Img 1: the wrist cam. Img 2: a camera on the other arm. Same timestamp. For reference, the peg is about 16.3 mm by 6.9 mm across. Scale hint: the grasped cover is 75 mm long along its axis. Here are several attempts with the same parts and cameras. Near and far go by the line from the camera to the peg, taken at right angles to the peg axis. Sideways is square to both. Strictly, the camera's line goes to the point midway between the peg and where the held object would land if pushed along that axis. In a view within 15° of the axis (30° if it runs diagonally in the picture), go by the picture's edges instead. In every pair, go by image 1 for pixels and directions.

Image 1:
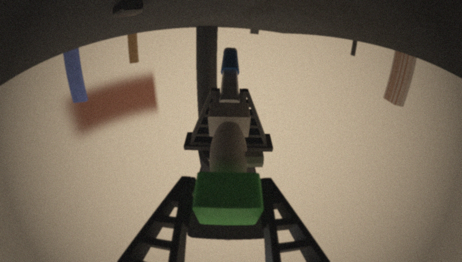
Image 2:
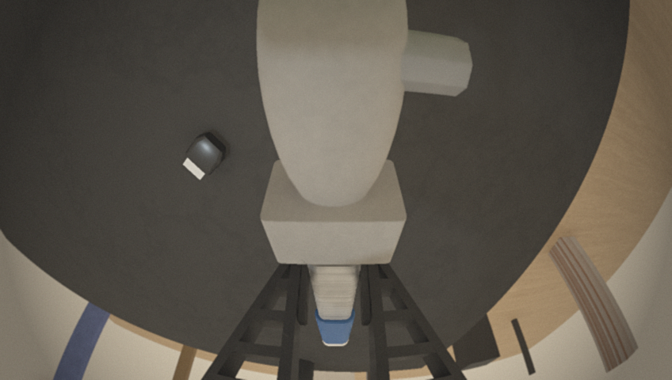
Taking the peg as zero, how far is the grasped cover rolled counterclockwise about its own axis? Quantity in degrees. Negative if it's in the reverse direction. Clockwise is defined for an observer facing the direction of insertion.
0

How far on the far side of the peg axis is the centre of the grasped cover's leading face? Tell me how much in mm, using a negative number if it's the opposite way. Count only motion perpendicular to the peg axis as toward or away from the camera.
0.0

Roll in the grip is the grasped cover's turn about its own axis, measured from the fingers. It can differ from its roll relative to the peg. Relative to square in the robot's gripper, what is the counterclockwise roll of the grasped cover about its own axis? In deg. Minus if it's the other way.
0

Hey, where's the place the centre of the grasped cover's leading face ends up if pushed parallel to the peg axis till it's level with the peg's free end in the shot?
(229, 103)

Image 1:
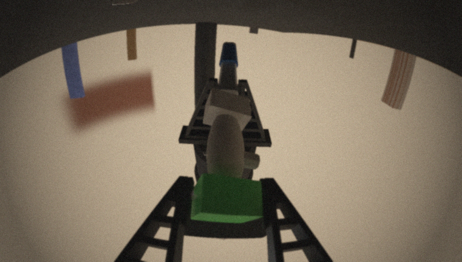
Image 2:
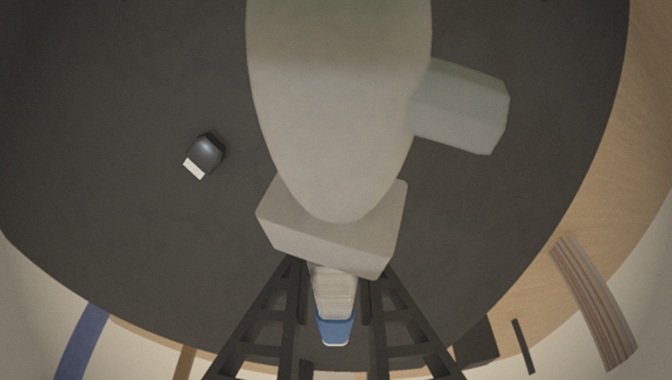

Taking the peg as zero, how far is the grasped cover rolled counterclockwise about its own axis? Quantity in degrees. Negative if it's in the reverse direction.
-18

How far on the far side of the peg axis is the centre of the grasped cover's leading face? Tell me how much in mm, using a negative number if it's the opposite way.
-0.1

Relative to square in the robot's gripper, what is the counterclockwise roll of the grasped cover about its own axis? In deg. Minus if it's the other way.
-20

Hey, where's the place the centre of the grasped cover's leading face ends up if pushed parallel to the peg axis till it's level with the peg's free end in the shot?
(227, 93)

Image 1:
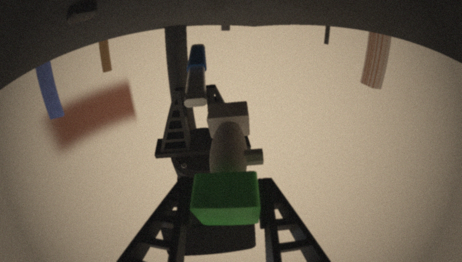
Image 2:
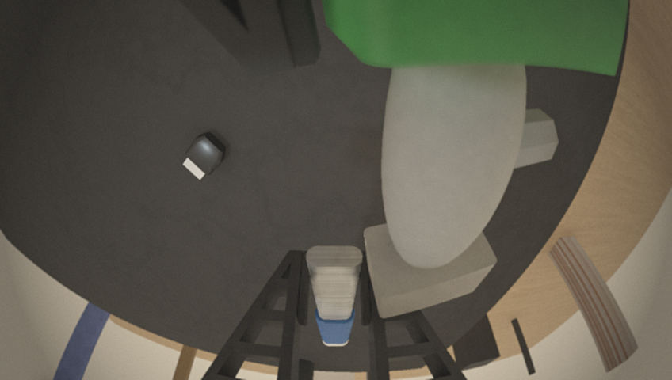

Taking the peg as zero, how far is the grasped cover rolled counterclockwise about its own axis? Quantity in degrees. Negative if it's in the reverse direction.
8

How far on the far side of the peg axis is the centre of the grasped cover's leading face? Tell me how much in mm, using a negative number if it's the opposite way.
10.2

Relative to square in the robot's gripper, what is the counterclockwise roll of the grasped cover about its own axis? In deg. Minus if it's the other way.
8

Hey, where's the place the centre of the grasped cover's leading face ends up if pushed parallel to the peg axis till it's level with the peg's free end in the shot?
(228, 110)

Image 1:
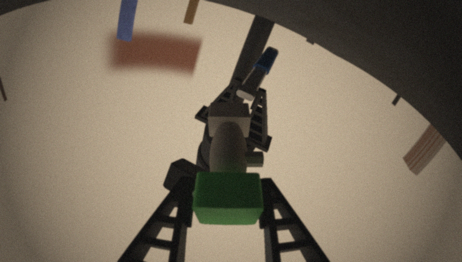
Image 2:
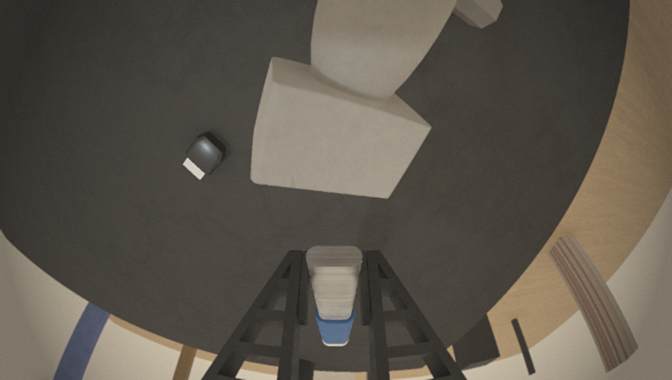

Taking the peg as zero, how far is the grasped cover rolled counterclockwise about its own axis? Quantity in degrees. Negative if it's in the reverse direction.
13

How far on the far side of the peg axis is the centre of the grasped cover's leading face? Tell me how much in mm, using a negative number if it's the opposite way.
-2.8

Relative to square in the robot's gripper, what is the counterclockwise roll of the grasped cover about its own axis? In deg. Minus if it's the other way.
0

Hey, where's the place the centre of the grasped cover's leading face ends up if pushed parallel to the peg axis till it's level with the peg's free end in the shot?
(242, 91)

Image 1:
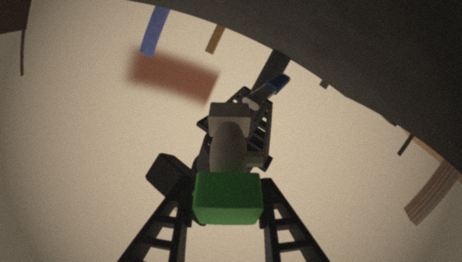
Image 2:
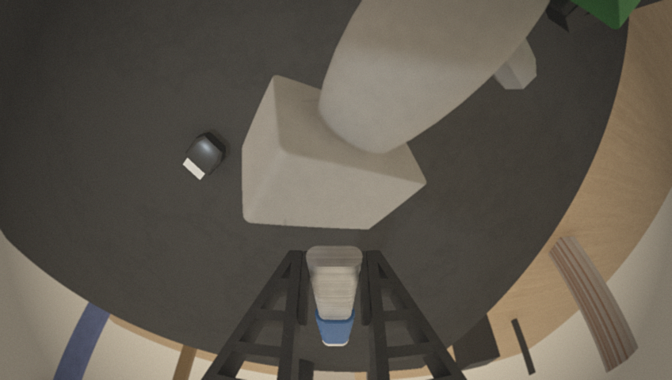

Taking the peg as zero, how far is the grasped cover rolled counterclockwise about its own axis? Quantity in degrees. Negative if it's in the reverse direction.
17

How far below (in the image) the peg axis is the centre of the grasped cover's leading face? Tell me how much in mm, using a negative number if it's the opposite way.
-1.5

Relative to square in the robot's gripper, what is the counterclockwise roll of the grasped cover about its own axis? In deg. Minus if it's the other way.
0

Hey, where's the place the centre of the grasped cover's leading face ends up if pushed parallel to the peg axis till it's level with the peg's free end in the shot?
(245, 101)

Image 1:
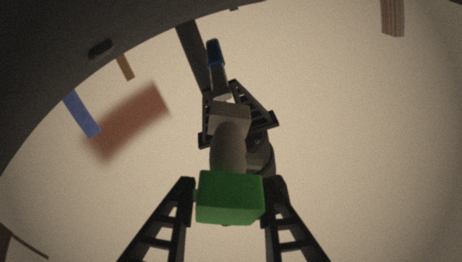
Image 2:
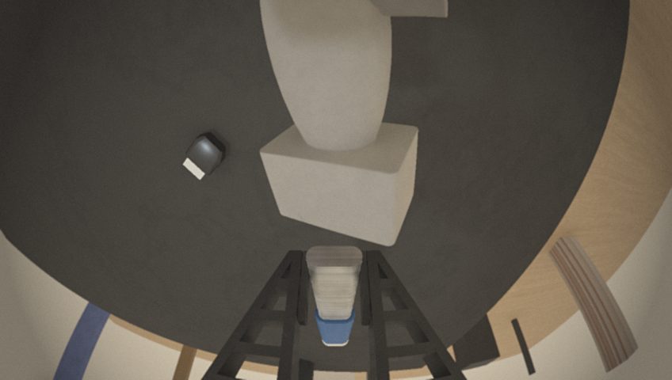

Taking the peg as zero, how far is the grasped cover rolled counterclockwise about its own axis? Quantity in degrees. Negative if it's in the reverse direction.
-26

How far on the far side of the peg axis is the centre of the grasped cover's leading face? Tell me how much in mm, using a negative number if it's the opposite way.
-2.4

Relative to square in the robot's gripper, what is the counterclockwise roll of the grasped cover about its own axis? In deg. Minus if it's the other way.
-8

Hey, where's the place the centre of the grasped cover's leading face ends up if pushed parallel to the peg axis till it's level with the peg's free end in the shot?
(225, 95)
